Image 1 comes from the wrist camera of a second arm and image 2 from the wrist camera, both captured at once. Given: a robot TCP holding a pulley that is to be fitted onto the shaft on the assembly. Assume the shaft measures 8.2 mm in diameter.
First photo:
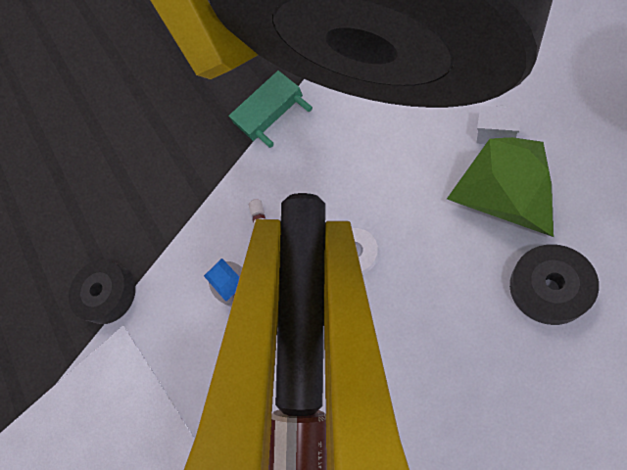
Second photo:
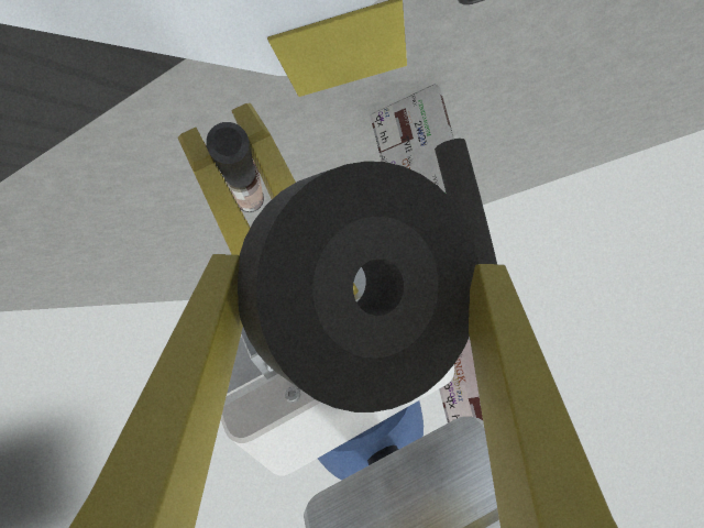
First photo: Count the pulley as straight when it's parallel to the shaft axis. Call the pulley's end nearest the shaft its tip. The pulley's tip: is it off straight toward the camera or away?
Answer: Away, by 8.1°.
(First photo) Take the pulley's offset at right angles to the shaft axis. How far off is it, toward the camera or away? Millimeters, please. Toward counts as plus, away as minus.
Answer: +33 mm
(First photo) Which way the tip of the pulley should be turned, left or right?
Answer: It should be turned to the right.
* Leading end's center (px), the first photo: (361, 47)
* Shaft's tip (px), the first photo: (303, 196)
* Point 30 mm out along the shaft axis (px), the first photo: (306, 47)
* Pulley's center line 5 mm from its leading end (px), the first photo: (372, 7)
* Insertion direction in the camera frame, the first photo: [-0.02, 0.99, -0.16]
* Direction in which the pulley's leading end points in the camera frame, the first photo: [-0.27, 0.96, -0.02]
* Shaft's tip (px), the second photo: (227, 141)
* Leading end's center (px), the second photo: (343, 282)
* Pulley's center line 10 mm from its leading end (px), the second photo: (368, 285)
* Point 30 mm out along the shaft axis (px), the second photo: (208, 94)
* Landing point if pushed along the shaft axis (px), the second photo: (336, 280)
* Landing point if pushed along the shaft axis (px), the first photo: (360, 128)
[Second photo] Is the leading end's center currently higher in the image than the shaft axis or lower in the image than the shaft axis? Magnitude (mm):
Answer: 27 mm lower
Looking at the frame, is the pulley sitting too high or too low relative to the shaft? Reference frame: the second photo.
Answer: Too low
